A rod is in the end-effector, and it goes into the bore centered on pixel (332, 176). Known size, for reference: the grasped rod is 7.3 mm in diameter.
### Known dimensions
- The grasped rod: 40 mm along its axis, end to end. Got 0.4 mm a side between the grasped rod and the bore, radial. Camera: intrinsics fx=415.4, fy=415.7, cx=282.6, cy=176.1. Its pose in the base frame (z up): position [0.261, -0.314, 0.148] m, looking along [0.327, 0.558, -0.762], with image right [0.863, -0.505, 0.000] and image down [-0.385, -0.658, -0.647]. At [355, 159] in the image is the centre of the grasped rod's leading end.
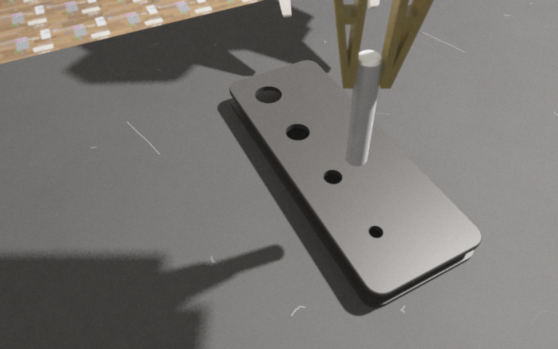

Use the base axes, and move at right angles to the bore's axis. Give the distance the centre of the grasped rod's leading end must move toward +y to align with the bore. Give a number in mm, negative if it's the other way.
18
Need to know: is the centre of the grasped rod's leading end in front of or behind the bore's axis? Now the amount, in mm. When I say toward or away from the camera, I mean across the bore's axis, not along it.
18 mm in front
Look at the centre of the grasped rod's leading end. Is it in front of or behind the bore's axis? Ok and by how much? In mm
18 mm in front
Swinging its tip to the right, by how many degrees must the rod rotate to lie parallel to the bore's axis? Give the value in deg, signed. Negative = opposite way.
-2
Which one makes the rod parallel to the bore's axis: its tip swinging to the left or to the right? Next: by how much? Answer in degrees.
2 degrees left
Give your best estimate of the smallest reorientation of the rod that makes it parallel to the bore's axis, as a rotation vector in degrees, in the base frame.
[1, 2, 0]
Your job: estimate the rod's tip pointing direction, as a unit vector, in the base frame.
[0.04, -0.02, -1.00]
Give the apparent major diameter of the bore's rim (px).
19
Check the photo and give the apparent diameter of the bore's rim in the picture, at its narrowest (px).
14
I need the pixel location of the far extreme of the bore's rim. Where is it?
[334, 169]
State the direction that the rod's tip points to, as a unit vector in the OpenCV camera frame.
[0.04, 0.65, 0.76]
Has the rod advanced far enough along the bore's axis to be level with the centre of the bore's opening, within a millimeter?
No
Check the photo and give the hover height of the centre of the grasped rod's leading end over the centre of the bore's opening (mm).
32
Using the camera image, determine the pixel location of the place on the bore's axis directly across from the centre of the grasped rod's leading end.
[340, 120]
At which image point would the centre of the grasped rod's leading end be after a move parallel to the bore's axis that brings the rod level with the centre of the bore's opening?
[345, 213]
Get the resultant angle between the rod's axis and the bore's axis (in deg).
2
